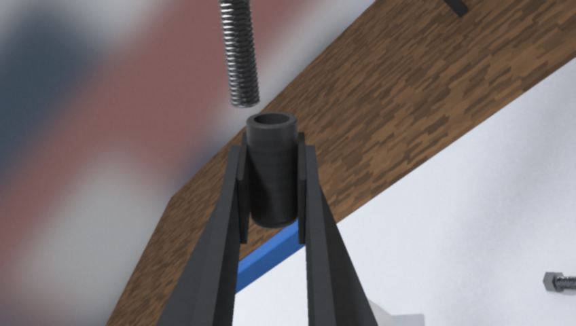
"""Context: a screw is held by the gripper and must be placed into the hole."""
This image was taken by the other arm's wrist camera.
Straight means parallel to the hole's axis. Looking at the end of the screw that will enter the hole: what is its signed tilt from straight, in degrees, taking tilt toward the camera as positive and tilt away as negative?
-4°
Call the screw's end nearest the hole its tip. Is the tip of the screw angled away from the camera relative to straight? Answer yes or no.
yes
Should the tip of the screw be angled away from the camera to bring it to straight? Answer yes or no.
no
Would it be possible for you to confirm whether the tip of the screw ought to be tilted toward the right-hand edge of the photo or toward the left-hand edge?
It ought to be tilted toward the left-hand edge.
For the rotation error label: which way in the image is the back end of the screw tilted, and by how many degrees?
Left, 3°
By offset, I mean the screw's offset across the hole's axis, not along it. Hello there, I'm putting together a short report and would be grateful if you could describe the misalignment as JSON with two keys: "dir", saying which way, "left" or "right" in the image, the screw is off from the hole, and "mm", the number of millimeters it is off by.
{"dir": "left", "mm": 6.5}
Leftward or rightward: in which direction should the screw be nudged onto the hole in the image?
Rightward
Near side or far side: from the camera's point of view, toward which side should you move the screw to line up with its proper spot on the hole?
Near side
